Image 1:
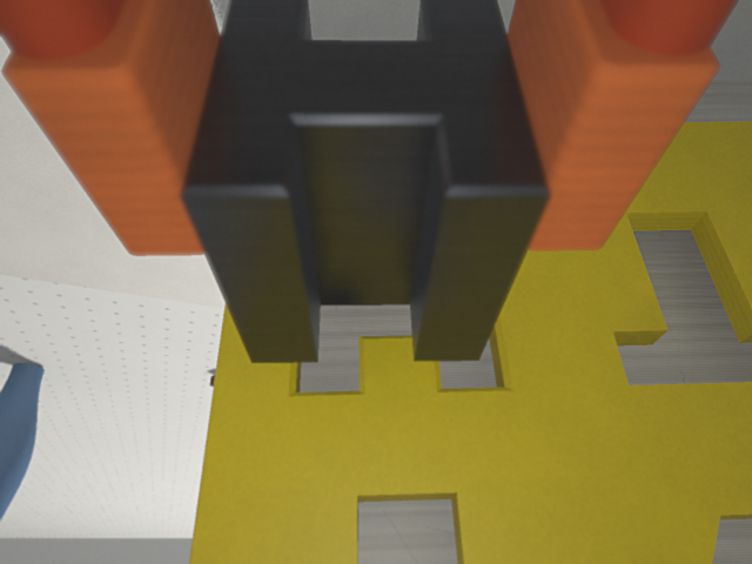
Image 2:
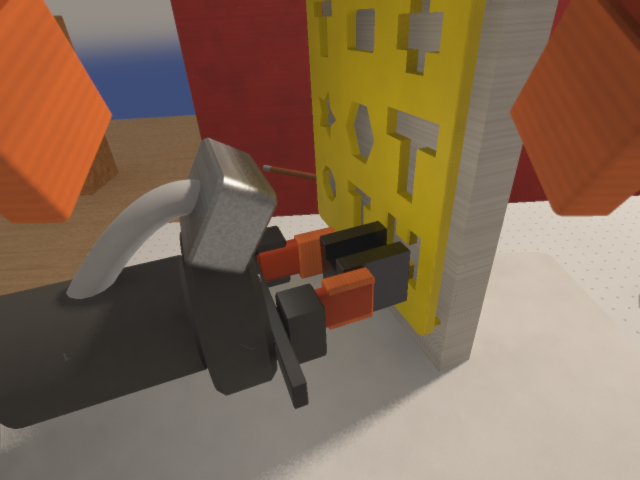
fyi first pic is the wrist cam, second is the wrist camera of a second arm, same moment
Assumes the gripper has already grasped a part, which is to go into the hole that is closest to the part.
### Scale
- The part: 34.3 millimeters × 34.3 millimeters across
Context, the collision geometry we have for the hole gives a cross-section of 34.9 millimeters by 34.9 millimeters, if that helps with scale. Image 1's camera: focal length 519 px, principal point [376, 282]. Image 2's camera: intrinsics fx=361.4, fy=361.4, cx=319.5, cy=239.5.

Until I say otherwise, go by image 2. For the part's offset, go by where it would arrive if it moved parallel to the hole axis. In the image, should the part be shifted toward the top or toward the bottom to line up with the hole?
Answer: Toward the top
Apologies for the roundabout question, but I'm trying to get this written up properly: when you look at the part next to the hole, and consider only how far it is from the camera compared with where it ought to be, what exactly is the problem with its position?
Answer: It's too close to the camera
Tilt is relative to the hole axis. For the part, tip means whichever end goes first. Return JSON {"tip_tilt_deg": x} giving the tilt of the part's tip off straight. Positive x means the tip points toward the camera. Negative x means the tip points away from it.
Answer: {"tip_tilt_deg": 2}
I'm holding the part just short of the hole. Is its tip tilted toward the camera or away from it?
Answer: Toward the camera.
